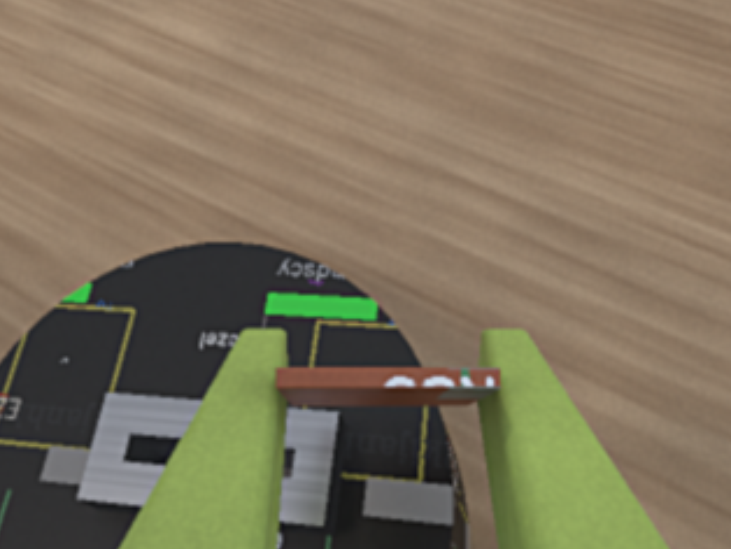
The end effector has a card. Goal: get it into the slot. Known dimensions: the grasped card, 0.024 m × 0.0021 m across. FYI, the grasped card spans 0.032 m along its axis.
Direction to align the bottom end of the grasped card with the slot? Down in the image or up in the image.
down
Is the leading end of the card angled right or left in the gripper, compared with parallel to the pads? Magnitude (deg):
0 degrees
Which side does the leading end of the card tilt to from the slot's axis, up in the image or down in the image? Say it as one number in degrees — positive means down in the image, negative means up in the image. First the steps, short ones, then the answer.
Leading end at [380, 397]
30 mm back along its center line: [387, 379]
If it were straight, that would be at [338, 315]
The difference has a component of 62.9 px down in the image
At about 8.94 px/mm, that's 62.9 / 8.94 = 7.0 mm
Its rear end leans asin(7.0 / 30) = 13° that way, so its leading end points up in the image
So: -13
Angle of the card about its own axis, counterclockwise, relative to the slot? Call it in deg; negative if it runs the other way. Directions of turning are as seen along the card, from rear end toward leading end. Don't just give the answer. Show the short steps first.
Across its leading end, its midline runs from [293, 397] to [467, 397]
Matched to the slot, that would run from [293, 387] to [467, 408]
So it's rolled about 6° counterclockwise
So: 6
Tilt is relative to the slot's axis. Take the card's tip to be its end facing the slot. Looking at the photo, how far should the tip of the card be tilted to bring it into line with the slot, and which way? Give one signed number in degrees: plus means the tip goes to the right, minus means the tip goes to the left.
10°
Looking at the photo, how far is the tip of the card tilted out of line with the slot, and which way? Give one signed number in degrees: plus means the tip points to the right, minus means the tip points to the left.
-10°
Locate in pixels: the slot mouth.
[208, 455]
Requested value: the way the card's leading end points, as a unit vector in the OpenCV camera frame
[0.00, 0.42, 0.91]
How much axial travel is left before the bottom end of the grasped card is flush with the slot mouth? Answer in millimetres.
8.6 mm
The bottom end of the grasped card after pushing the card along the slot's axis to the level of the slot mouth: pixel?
[389, 416]
